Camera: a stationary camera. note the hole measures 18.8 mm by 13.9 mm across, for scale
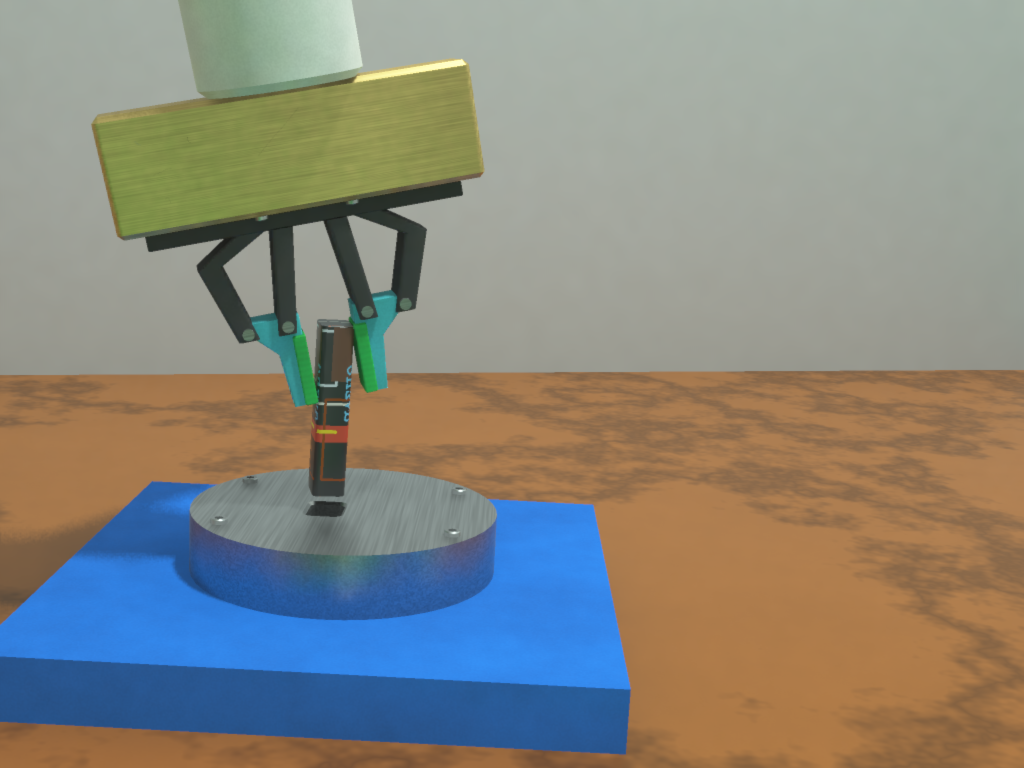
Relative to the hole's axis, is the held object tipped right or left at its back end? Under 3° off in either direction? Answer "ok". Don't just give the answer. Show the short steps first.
Lower end at (326, 490)
50 mm back along its center line: (333, 367)
If it were straight, that would be at (329, 367)
The difference has a component of 3.6 px right
At about 2.57 px/mm, that's 3.6 / 2.57 = 1.4 mm
Its back end leans asin(1.4 / 50) = 2° that way, so its lower end points left
Answer: ok
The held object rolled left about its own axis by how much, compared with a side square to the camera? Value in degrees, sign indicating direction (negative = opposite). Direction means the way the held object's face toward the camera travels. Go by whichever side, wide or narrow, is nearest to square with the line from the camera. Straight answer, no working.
-8
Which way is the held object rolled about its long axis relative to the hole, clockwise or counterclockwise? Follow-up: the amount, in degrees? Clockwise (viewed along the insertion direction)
Counterclockwise, 15°
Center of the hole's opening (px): (325, 508)
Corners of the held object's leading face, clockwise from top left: (307, 484), (339, 484), (345, 496), (312, 496)
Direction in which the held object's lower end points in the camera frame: [-0.08, 0.98, 0.19]
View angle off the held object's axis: 74°
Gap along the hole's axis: 7.3 mm
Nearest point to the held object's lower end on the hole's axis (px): (325, 491)
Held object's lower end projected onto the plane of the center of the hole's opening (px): (325, 508)
